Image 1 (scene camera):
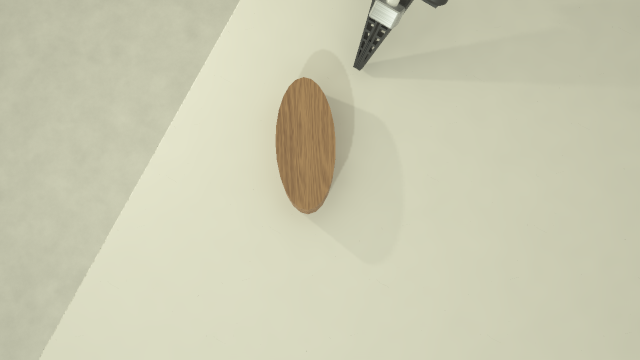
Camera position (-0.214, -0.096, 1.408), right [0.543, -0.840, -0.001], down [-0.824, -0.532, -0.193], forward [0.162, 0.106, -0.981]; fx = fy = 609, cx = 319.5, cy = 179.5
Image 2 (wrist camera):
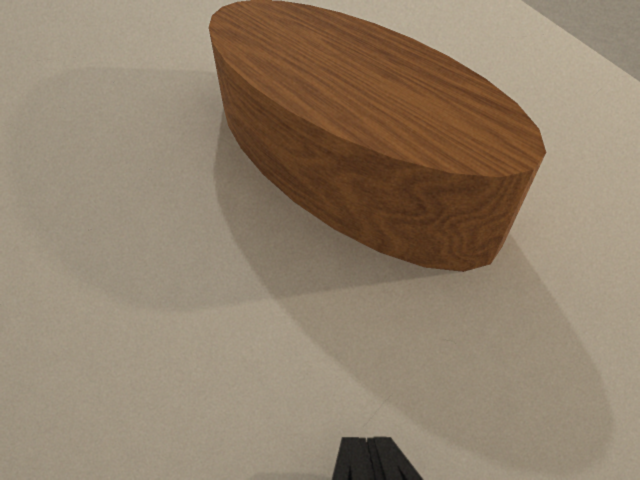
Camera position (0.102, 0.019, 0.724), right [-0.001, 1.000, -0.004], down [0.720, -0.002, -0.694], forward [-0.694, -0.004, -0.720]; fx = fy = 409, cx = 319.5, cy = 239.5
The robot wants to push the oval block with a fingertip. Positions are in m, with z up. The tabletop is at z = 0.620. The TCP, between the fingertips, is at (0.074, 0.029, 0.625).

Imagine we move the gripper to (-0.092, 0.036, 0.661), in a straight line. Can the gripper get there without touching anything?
No
